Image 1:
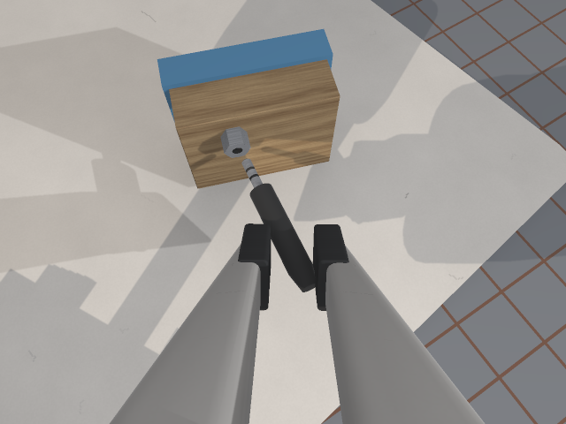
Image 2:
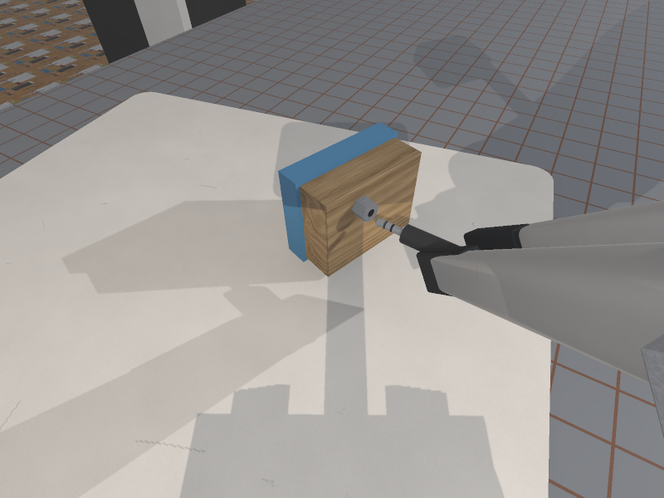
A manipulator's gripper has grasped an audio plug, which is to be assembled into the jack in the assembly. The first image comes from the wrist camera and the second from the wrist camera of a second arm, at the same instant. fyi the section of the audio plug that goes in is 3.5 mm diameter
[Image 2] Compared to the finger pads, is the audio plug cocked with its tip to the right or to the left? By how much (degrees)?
25° left
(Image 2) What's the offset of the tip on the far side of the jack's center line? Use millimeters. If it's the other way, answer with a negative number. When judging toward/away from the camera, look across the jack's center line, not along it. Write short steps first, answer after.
Image 2: tip at (377, 221), jack at (370, 213)
Image 1: tip at (245, 160), jack at (237, 150)
Let g be the gap along the axis, d the offset away from image 2's camera, and s the offset downward in image 2
s ≈ 1.3 mm
In image 2 it looks 4.3 mm out along the axis: 0.86 g + 0.51 d = 4.3
In image 1 it looks 2.1 mm across the axis (right is positive): 0.61 d - 0.79 s = 2.1
Solving: g = 2.0 mm, d = 5.1 mm
=> +5.1
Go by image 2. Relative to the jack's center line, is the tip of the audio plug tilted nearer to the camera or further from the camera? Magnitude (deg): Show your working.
If it were straight, the audio plug would be seen about 61° from end-on
It's seen about 66° from end-on
Its rear end leans 66 - 61 = 5° further from the camera, so its tip points nearer to the camera
=> 5° nearer
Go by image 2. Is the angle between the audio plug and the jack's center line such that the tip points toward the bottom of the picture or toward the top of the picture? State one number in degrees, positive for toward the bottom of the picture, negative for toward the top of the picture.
+11
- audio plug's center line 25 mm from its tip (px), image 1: (273, 216)
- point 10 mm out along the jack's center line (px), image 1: (243, 174)
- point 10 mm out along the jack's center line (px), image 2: (387, 225)
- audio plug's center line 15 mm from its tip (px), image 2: (406, 234)
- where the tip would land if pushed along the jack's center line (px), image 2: (373, 219)
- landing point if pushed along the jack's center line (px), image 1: (244, 156)
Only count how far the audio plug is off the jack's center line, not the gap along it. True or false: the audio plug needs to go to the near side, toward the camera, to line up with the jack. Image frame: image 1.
True
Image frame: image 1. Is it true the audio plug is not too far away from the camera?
No
